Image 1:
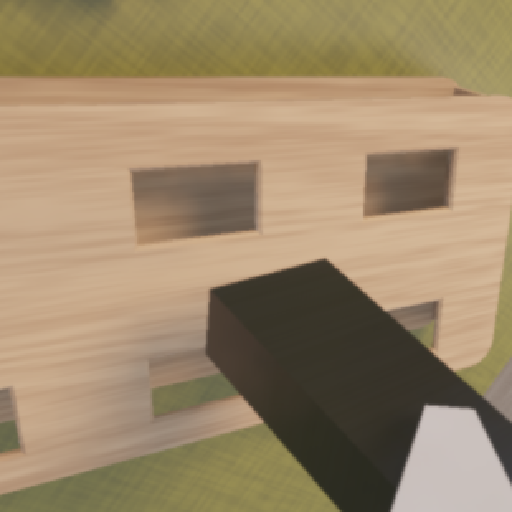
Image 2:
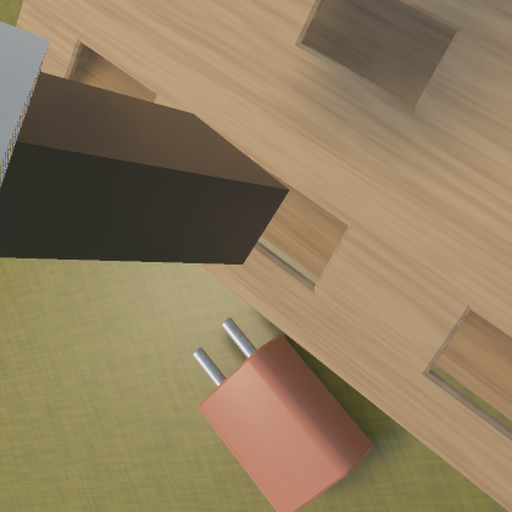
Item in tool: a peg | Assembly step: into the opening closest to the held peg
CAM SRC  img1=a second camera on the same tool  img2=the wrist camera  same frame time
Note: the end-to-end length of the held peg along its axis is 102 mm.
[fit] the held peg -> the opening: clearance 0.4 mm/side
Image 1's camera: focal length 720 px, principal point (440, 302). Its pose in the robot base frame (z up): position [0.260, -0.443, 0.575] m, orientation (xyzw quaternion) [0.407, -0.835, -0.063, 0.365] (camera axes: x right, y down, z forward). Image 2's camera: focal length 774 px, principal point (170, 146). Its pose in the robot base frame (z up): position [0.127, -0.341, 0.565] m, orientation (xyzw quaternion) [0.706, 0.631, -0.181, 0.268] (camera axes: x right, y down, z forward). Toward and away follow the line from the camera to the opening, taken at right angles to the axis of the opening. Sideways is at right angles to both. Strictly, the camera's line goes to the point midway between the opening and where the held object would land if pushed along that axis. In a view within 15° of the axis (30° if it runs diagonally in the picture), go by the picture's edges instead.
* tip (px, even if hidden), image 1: (265, 302)
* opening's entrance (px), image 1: (199, 204)
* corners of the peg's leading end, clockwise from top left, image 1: (210, 288), (319, 259), (310, 313), (207, 347)
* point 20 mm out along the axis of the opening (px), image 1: (223, 227)
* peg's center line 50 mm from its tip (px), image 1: (384, 422)
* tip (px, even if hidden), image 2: (219, 186)
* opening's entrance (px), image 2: (279, 221)
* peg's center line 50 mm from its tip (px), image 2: (68, 162)
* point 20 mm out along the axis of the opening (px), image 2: (242, 238)
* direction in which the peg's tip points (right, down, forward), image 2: [0.63, 0.13, 0.77]
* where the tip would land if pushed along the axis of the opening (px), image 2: (287, 162)
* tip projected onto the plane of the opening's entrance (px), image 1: (220, 255)

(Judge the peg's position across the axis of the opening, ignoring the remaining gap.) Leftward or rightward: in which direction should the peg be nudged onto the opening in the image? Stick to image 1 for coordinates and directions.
Leftward

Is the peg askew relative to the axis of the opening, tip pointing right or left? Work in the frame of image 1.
left

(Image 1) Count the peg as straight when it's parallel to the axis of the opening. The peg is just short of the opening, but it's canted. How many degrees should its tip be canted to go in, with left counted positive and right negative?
-9°

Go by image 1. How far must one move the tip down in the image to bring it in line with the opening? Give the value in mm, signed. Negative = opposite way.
-17

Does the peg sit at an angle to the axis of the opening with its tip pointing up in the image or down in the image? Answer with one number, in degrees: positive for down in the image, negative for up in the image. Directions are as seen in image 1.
-14
